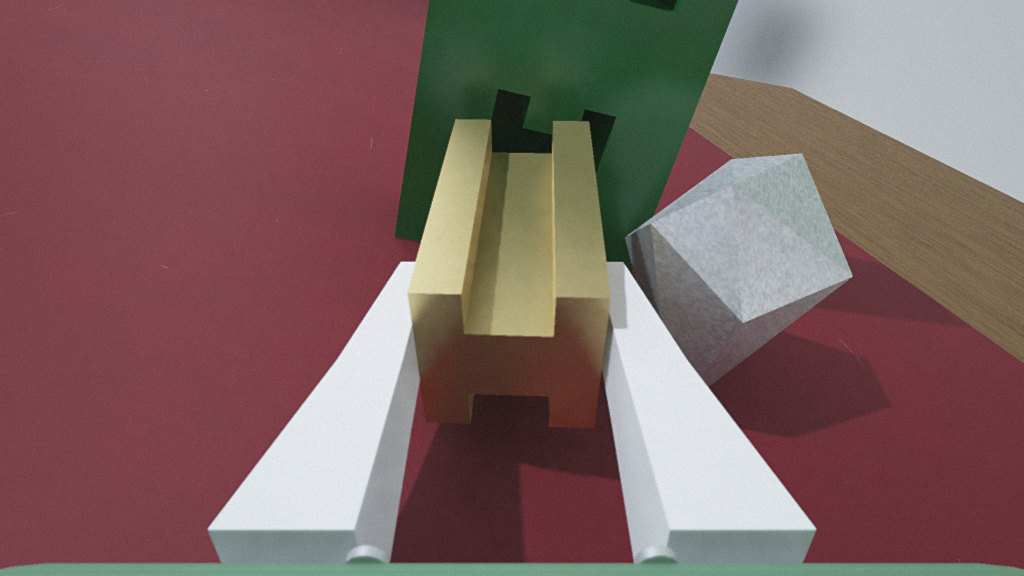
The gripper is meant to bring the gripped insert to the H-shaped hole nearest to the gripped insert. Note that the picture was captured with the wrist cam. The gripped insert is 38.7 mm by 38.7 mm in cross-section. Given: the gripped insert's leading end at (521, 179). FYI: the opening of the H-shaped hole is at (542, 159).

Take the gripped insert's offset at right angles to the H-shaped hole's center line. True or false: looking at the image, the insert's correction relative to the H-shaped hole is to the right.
True
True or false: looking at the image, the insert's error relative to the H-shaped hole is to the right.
False
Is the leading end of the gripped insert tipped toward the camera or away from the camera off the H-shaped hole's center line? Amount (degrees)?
Toward, 6°
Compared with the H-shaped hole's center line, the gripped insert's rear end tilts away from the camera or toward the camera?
Away
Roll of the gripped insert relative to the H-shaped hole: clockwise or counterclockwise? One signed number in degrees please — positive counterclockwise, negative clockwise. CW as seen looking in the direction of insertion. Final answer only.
13
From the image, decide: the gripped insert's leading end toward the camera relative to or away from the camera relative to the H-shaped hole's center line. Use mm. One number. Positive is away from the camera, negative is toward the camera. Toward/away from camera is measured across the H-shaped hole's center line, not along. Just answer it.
-1.0
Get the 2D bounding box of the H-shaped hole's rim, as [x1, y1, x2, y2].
[475, 91, 614, 220]
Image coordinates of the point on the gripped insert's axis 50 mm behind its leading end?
(514, 279)
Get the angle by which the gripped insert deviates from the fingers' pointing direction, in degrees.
7°
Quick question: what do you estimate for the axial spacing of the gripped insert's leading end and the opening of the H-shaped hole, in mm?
17.7 mm
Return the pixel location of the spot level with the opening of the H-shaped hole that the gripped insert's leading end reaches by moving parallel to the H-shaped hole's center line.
(520, 159)
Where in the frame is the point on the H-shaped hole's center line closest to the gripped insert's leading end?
(544, 180)
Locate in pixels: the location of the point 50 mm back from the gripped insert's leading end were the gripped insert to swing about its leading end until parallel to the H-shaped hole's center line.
(524, 260)
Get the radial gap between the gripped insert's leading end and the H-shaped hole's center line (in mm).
7.2 mm
